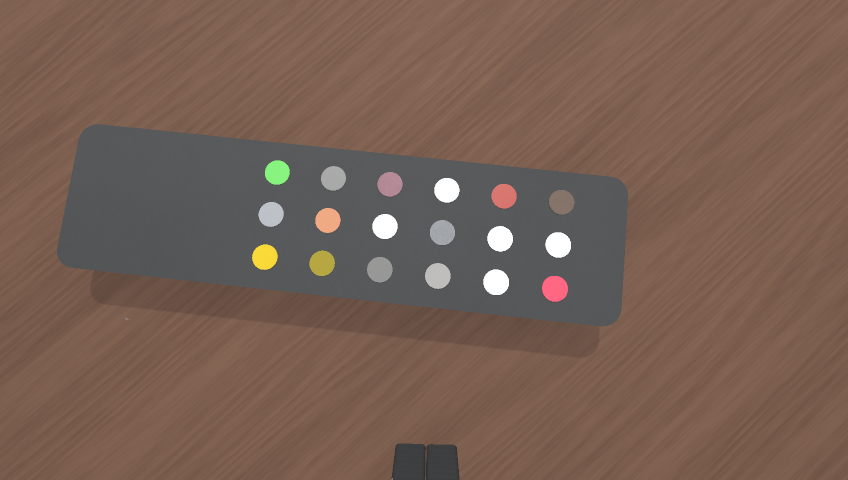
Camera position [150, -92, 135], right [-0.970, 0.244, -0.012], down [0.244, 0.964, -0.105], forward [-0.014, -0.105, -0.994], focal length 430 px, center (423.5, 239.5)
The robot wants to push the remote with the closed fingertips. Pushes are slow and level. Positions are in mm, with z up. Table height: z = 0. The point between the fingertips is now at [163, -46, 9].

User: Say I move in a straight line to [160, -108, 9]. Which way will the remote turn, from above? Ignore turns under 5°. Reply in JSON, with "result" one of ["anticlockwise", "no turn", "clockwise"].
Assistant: {"result": "anticlockwise"}
